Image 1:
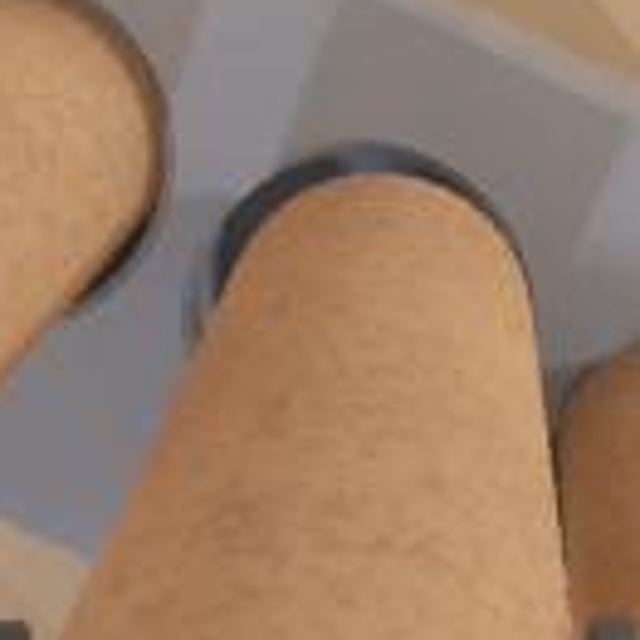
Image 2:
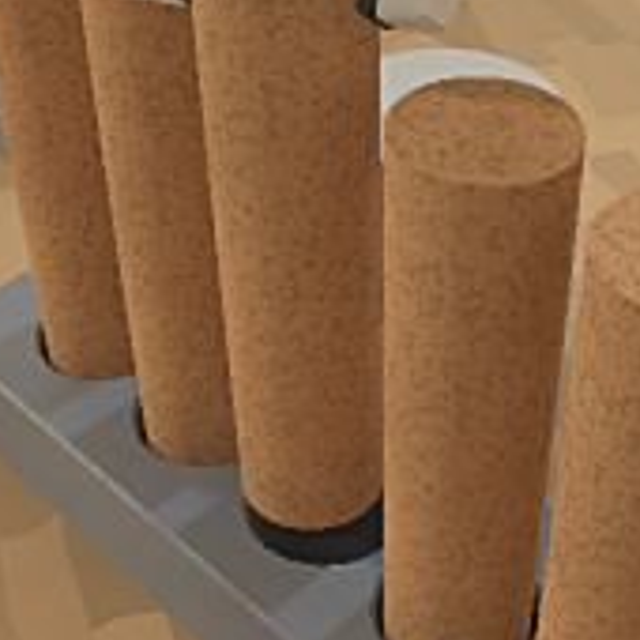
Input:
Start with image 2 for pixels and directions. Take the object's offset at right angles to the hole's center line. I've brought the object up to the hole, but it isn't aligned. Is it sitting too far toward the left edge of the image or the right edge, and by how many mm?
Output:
The left edge, 2.2 mm
